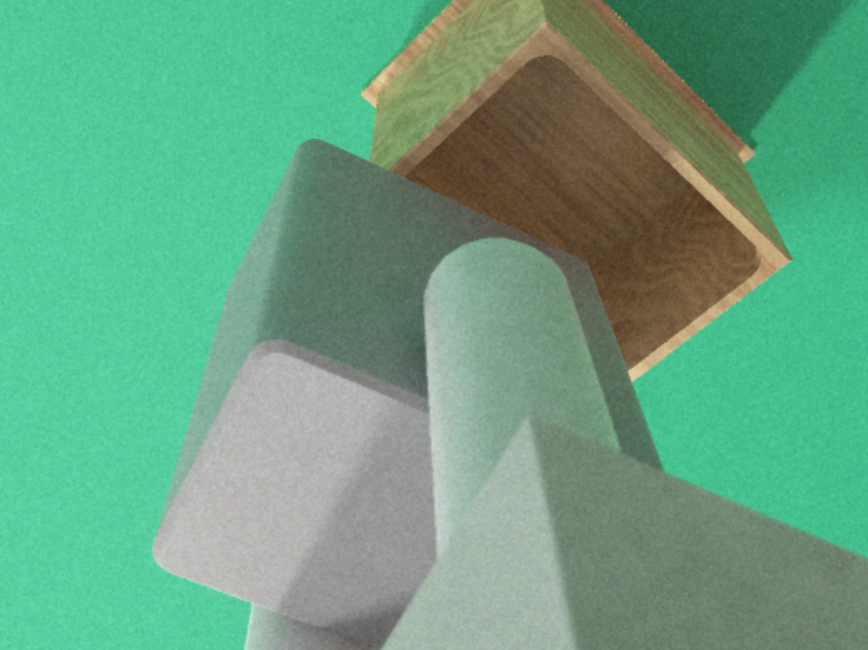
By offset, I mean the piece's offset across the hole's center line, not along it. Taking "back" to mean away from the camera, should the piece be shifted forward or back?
forward
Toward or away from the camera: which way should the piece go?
Toward the camera
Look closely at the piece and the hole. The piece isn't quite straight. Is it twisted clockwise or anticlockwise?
anticlockwise
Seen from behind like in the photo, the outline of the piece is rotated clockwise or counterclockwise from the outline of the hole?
counterclockwise
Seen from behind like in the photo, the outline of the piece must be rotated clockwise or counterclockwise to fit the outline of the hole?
clockwise
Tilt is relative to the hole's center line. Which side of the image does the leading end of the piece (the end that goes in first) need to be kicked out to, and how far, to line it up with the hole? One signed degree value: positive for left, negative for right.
-3°
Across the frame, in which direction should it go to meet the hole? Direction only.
right
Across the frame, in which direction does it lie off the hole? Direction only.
left
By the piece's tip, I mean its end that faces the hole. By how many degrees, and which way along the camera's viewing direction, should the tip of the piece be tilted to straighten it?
6° toward the camera
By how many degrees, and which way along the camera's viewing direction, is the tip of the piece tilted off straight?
6° away from the camera
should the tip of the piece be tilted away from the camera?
no
